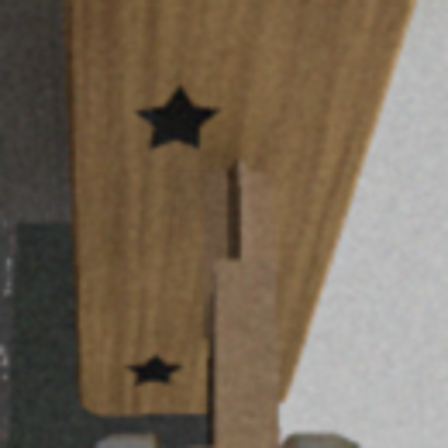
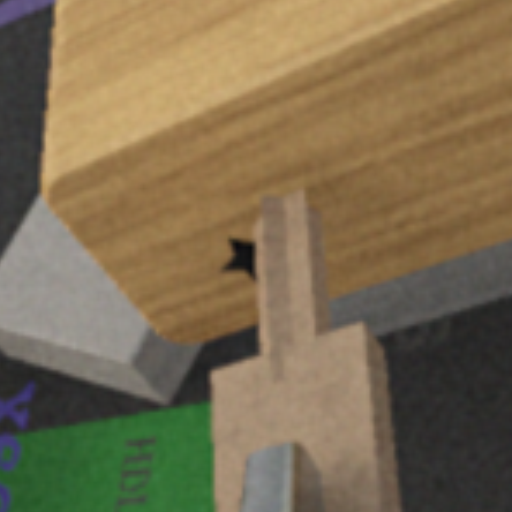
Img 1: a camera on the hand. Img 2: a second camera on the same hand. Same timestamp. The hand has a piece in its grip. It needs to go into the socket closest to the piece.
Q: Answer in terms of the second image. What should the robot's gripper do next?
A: Swing the piece's back end 4° towards the camera, pivoting on its tip. Roll it 3° clockwise, as seen from its back end. Move the piece 3.0 mm left and 7.4 mm away from the camera. Then guide it straight in.
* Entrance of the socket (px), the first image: [177, 121]
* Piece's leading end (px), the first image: [237, 181]
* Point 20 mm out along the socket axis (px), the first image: [190, 305]
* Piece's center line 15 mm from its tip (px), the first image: [238, 310]
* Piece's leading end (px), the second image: [286, 210]
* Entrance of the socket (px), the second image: [255, 258]
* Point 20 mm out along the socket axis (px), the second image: [263, 433]
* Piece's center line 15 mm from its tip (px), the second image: [295, 355]
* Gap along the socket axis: 1.7 mm
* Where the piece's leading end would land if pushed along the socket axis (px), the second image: [285, 196]
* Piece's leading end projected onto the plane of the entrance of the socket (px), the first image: [235, 168]
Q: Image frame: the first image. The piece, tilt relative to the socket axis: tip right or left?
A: Right
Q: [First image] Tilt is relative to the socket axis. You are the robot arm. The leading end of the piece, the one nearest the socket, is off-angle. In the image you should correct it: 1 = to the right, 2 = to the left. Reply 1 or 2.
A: 2
